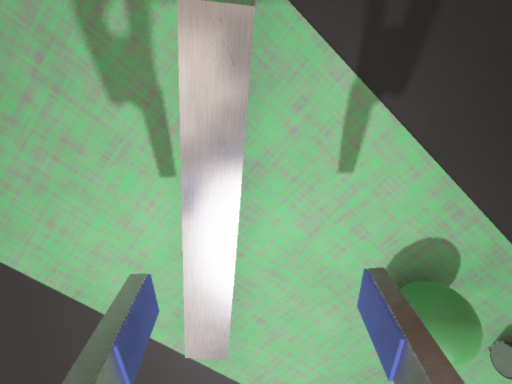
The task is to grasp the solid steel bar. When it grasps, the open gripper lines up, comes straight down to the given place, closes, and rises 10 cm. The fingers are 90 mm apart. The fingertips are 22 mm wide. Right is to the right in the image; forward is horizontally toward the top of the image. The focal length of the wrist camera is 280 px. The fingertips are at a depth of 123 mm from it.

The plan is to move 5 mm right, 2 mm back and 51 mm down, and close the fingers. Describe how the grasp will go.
A finger hits the solid steel bar on the way in.

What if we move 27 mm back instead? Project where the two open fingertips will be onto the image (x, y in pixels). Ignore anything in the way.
(164, 335) and (351, 330)

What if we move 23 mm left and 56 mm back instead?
(128, 372) and (299, 368)

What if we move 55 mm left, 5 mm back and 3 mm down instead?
(38, 296) and (236, 291)

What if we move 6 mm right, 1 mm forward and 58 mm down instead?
(194, 222) and (337, 218)

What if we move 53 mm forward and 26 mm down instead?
(155, 158) and (358, 153)

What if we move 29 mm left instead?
(88, 293) and (293, 288)
